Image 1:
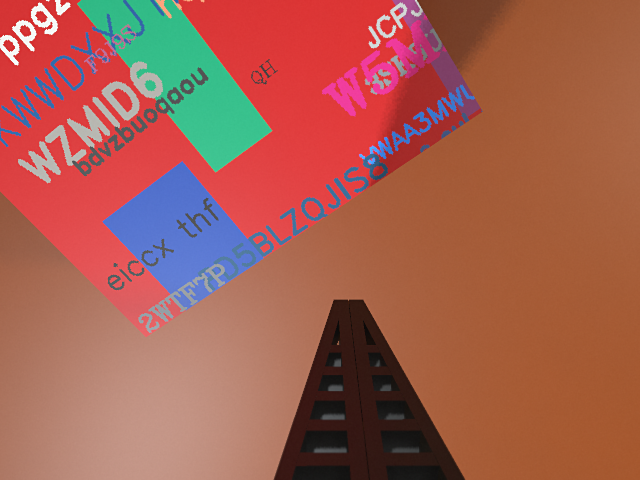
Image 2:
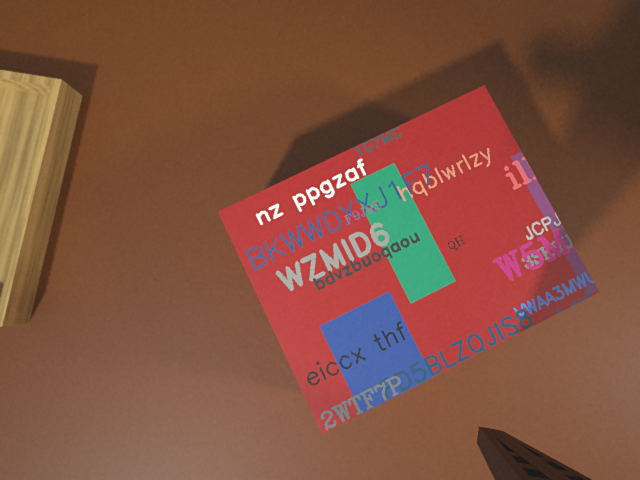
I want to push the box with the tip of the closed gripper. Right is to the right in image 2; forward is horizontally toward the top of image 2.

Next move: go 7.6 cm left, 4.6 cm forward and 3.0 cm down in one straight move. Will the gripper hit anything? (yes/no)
yes
